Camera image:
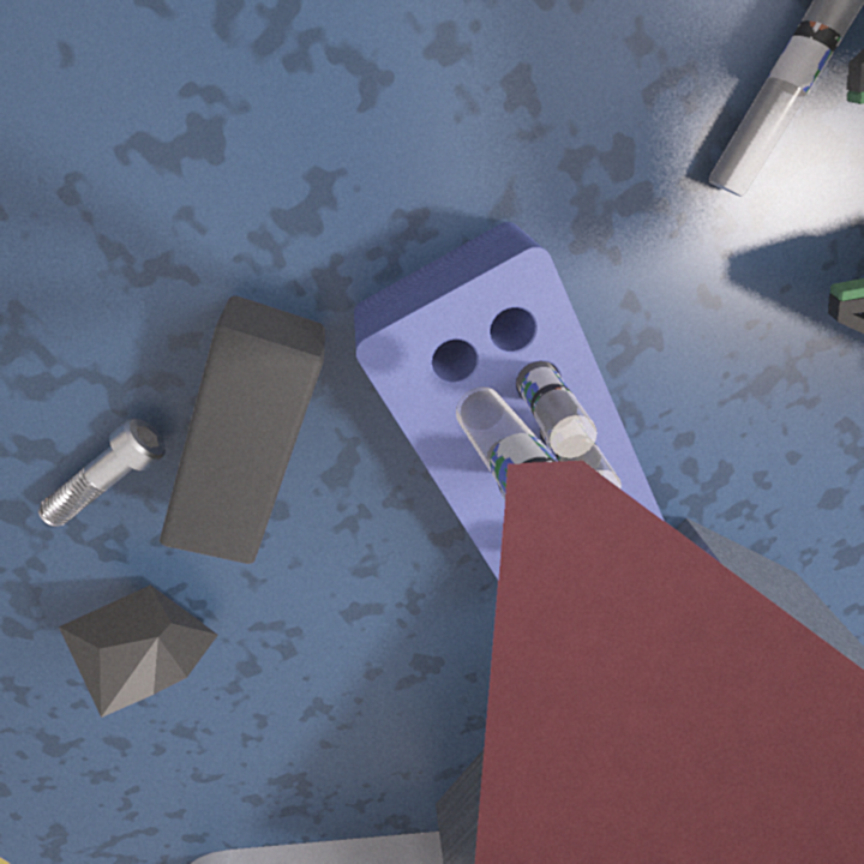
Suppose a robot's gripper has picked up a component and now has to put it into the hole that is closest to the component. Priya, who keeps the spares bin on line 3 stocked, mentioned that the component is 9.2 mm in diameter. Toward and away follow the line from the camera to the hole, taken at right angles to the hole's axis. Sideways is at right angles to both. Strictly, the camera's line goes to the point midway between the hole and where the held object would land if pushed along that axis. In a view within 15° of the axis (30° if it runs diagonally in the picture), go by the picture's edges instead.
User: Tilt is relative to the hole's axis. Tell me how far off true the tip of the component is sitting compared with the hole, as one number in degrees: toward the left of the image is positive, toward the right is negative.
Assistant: 7°
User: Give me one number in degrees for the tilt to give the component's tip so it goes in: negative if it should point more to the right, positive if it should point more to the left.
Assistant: -7°
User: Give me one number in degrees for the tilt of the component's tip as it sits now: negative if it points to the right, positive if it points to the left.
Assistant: +7°
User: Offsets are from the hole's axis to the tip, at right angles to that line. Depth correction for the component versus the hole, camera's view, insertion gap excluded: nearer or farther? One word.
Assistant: nearer
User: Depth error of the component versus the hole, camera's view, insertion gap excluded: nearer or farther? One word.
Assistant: farther
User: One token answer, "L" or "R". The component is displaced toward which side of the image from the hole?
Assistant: R
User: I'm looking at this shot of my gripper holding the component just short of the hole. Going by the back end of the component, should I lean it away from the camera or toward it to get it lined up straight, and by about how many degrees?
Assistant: Away from the camera, 3°
